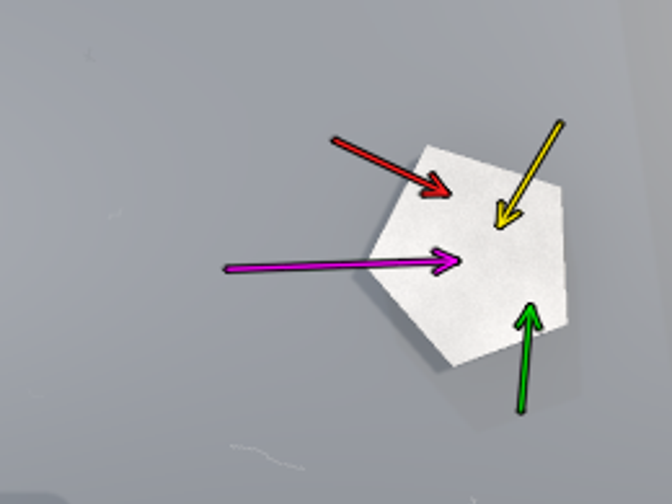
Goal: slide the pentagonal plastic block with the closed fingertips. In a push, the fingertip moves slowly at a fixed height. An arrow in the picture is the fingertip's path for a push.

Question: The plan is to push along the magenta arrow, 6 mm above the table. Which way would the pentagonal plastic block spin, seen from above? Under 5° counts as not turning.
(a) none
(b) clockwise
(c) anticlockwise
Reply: a
